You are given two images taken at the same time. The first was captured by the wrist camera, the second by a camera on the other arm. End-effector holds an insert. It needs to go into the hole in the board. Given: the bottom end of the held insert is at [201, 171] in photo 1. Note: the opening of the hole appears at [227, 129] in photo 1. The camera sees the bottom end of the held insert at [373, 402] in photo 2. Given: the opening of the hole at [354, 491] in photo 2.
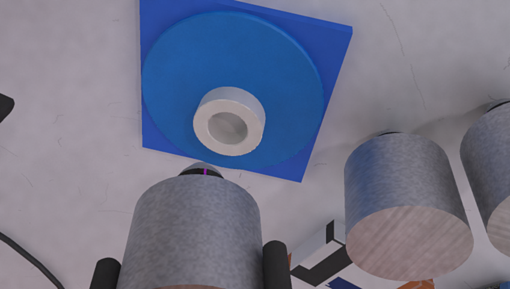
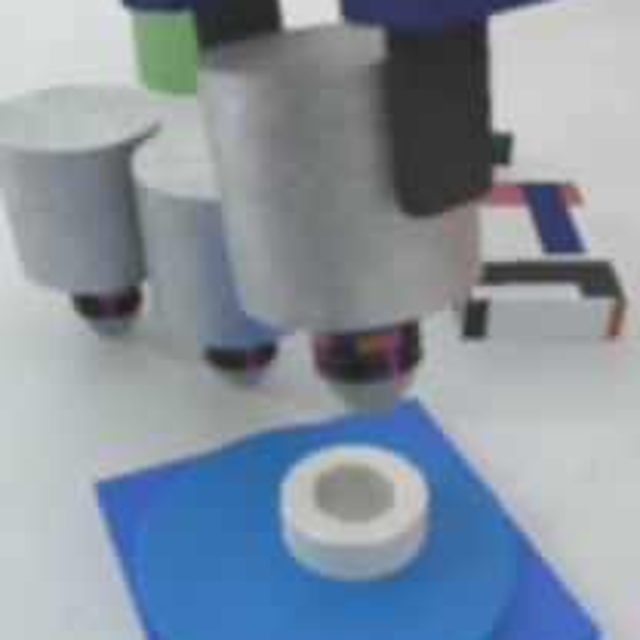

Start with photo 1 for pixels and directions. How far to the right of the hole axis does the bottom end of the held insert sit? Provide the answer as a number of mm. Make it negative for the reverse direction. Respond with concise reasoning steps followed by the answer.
Tip at [201, 171], hole at [227, 129]
Gap along the axis ≈ 26.3 mm
Pushed straight in, it lands at [216, 129]
Its miss has a component of 10.3 px to the left
Scale that way ≈ 2.32 px/mm
Offset = 10.3 / 2.32 = 4.4 mm
So: -4.4
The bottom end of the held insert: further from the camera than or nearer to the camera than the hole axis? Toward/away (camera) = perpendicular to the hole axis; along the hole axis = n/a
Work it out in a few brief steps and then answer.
Photo 1: tip at [201, 171], hole at [227, 129]
Photo 2: tip at [373, 402], hole at [354, 491]
Let g be the gap along the axis, d the offset away from photo 1's camera, and s the offset to the right in photo 1
s ≈ -4.4 mm
In photo 1 it looks 18.3 mm out along the axis: 0.64 g + 0.77 d + 0.02 s = 18.3
In photo 2 it looks 3.3 mm across the axis (right is positive): 0.96 d - 0.28 s = 3.3
Solving: g = 26.1 mm, d = 2.2 mm
So: further
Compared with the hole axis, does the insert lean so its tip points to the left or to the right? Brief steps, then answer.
Tip at [201, 171]
30 mm back along its center line: [197, 233]
If it were straight, that would be at [179, 233]
The difference has a component of 17.0 px to the right
At about 3.05 px/mm, that's 17.0 / 3.05 = 5.6 mm
Its back end leans asin(5.6 / 30) = 11° that way, so its tip points to the left
So: left
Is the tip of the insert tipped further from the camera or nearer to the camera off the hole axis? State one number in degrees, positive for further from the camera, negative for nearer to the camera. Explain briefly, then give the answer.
Tip at [201, 171]
30 mm back along its center line: [197, 233]
If it were straight, that would be at [179, 233]
The difference has a component of 4.1 px nearer to the camera
At about 1.82 px/mm, that's 4.1 / 1.82 = 2.3 mm
Its back end leans asin(2.3 / 30) = 4° that way, so its tip points further from the camera
So: +4
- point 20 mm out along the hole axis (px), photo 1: [217, 160]
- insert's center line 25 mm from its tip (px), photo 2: [358, 275]
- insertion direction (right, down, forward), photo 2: [-0.01, 0.74, 0.68]
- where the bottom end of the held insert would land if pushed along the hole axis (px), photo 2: [370, 504]
